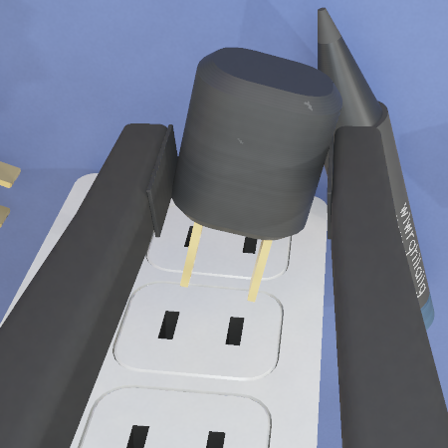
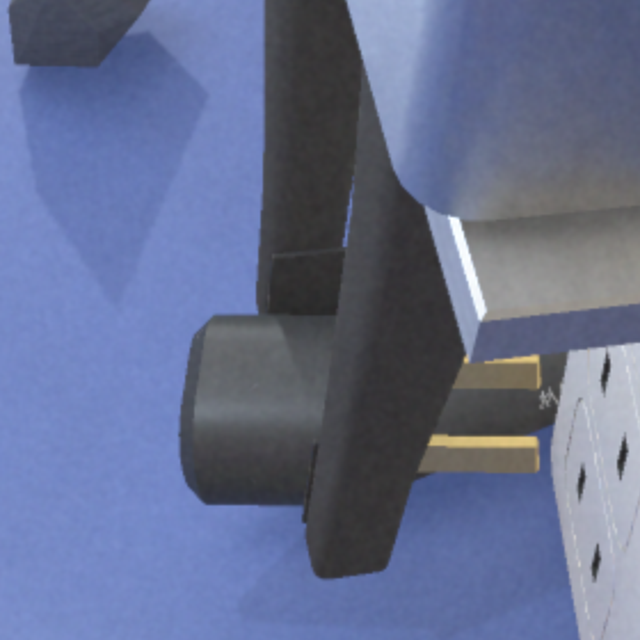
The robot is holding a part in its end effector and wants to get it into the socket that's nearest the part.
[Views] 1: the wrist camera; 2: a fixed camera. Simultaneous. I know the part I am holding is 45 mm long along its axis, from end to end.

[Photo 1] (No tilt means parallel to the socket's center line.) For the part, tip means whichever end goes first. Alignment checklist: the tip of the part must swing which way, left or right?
right
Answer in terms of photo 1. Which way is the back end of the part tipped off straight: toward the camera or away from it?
The back end is tipped away from the camera.
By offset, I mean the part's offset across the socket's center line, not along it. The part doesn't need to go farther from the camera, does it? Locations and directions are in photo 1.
No, it doesn't.
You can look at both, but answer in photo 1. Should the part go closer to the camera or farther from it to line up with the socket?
Closer
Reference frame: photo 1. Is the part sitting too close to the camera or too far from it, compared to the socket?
Too far
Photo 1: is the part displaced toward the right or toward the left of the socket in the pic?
toward the right
